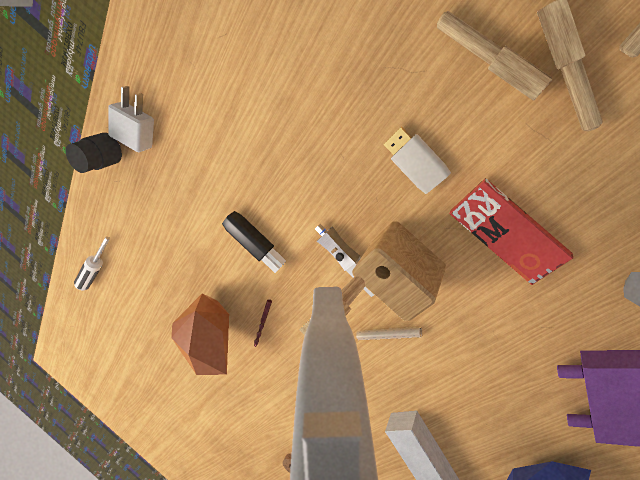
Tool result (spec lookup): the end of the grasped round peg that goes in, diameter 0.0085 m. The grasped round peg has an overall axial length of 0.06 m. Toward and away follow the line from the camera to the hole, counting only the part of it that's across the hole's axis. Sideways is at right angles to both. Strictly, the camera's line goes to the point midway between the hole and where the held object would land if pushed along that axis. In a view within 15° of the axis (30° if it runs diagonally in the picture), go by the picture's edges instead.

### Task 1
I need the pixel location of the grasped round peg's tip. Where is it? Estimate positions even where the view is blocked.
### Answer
[358, 282]
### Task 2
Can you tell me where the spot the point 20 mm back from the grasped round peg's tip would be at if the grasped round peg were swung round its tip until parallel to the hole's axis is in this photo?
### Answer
[346, 302]
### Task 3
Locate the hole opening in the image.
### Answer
[382, 272]
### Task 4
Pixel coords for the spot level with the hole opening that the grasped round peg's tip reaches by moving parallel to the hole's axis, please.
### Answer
[366, 271]
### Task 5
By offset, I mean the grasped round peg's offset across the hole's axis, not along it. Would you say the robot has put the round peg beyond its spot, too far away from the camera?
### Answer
Yes
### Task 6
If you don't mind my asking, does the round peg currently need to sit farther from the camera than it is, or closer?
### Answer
closer
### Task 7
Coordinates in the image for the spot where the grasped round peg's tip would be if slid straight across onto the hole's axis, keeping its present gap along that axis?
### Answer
[376, 284]
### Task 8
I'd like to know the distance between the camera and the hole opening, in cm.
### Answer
23.9 cm
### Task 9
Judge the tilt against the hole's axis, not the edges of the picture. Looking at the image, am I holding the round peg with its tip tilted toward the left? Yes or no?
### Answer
No
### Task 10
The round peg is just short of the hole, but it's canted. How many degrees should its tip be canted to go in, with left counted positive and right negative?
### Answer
+4°
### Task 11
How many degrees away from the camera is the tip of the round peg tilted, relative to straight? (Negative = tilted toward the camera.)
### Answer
9°
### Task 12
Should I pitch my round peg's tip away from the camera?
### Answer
No.
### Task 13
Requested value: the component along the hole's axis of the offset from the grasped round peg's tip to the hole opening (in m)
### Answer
0.013 m
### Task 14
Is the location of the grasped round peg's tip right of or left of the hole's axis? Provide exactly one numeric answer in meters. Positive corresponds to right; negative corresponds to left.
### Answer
-0.009
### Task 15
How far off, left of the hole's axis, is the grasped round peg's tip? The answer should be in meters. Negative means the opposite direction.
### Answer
+0.009
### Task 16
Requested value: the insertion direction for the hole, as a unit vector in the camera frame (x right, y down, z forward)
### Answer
[0.41, -0.46, 0.79]
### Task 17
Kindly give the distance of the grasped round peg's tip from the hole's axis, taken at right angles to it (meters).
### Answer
0.010 m
